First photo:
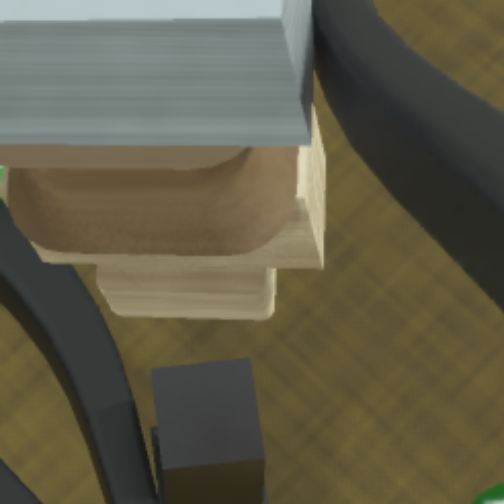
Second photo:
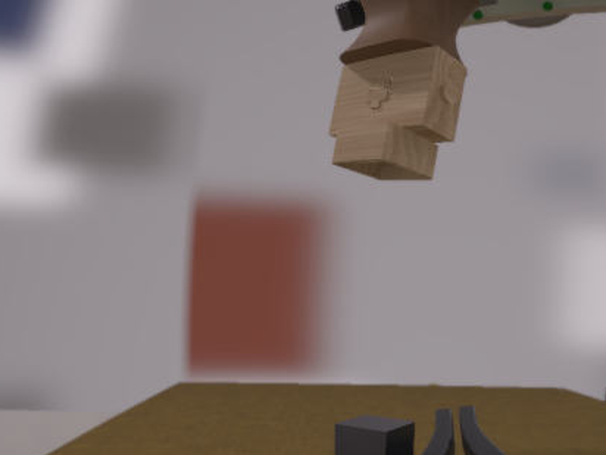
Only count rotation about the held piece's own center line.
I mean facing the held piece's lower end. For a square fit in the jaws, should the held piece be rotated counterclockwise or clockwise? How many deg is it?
Clockwise, 11°
